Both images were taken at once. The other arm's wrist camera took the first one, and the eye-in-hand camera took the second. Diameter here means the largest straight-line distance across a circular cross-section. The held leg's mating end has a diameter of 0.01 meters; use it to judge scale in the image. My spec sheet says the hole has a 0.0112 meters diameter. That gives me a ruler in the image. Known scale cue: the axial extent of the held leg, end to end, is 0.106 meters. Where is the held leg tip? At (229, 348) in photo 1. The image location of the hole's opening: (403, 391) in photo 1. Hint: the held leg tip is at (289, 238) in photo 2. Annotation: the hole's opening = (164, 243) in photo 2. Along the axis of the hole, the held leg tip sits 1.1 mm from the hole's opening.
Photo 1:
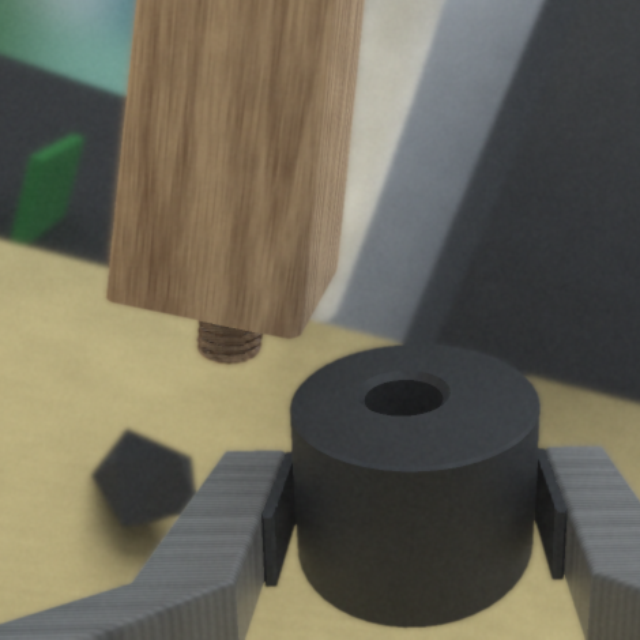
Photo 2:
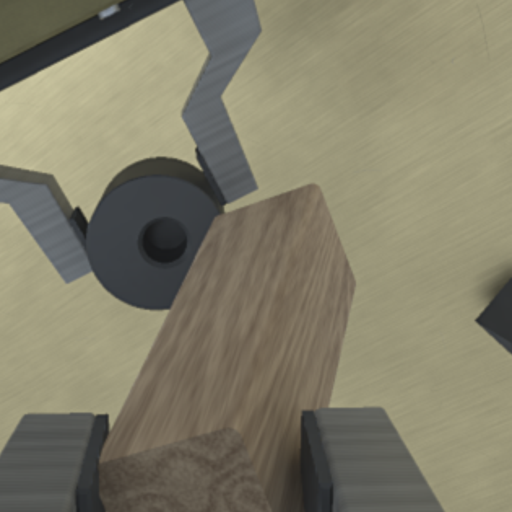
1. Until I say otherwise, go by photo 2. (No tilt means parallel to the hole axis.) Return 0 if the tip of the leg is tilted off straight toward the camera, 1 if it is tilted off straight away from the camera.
1
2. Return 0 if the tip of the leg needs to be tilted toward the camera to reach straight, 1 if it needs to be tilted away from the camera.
0
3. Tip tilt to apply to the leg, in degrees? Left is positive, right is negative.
+12.3°
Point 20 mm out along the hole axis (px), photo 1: (402, 256)
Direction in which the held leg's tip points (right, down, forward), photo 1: [-0.20, 0.92, 0.33]
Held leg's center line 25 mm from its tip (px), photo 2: (277, 271)
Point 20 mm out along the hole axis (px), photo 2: (160, 271)
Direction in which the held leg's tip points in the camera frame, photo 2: [0.15, -0.16, 0.97]
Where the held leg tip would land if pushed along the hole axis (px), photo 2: (288, 236)
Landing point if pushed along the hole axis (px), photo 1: (229, 355)
